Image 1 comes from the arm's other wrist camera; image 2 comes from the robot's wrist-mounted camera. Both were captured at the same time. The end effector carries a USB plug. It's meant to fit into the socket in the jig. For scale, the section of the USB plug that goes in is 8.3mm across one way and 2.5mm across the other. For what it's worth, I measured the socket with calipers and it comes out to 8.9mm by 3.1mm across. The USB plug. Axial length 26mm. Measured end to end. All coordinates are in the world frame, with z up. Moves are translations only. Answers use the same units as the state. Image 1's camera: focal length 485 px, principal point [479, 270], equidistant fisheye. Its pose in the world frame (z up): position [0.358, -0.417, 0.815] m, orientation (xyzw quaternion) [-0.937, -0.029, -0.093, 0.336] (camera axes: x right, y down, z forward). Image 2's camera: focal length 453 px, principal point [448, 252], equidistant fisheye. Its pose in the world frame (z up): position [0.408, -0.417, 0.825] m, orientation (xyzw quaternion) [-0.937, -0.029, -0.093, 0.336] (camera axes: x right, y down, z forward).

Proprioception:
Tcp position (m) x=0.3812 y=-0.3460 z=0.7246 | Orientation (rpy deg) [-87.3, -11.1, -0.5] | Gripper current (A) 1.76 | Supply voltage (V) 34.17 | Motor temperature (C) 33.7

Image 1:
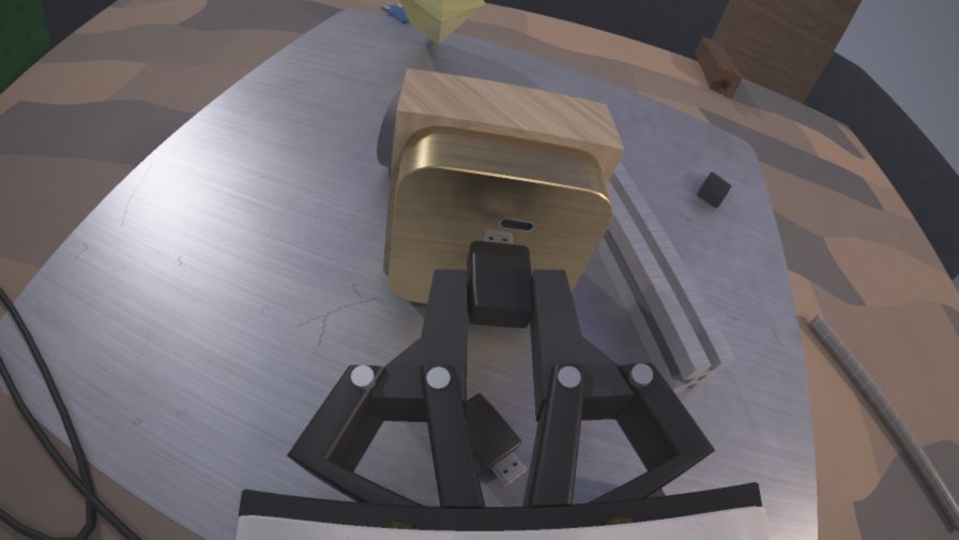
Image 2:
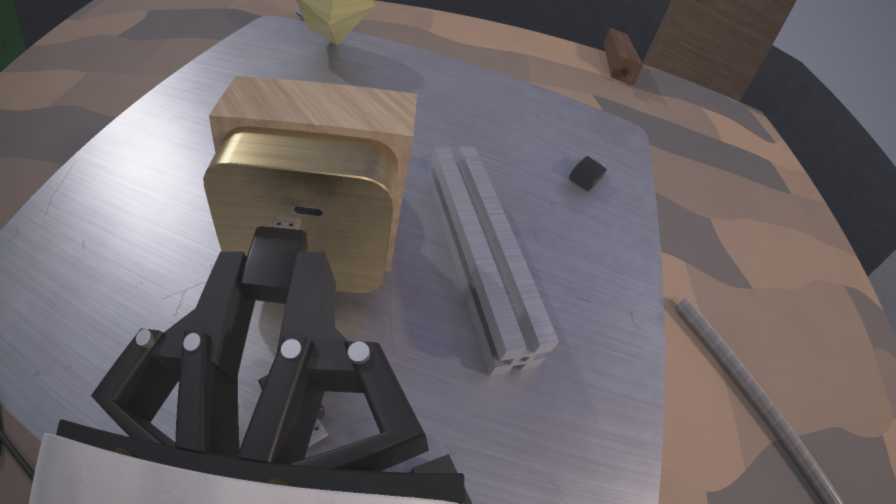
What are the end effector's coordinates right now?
x=0.3812 y=-0.3460 z=0.7246
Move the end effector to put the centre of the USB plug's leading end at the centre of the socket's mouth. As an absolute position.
x=0.3867 y=-0.3428 z=0.7253
